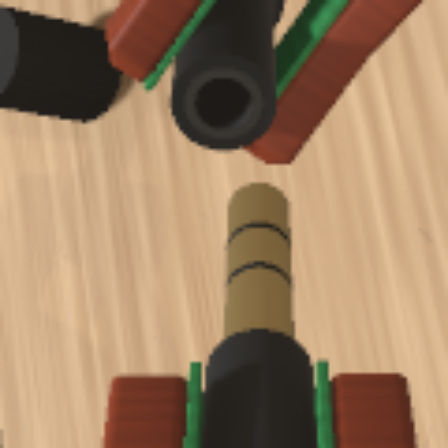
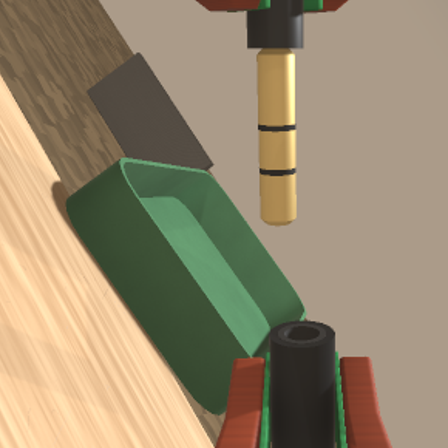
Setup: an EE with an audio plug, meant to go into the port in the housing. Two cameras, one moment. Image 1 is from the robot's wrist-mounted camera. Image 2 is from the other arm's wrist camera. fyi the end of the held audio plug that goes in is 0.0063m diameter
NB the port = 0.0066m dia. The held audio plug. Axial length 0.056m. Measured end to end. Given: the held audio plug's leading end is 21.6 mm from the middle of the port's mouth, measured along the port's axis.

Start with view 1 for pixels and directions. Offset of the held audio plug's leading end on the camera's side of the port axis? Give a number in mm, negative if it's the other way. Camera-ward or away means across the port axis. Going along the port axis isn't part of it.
-1.2
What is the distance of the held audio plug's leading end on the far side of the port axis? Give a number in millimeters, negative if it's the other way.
1.2
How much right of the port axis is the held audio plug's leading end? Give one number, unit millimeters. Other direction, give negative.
3.9
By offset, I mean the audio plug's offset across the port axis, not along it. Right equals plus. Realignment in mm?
-3.9 mm
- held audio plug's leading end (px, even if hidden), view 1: (258, 205)
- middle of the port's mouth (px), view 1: (223, 103)
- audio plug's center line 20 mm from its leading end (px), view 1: (259, 311)
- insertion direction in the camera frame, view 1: [-0.01, -0.40, 0.92]
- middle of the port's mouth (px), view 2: (302, 333)
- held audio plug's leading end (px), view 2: (278, 222)
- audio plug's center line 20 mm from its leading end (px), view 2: (276, 108)
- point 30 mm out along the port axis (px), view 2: (300, 174)
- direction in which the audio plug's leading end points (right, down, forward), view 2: [0.01, 0.98, 0.22]
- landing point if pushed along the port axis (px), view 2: (280, 336)
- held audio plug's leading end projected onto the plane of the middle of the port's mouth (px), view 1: (257, 113)
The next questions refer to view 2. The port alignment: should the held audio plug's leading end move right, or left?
right
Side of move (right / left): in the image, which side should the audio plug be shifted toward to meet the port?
Right
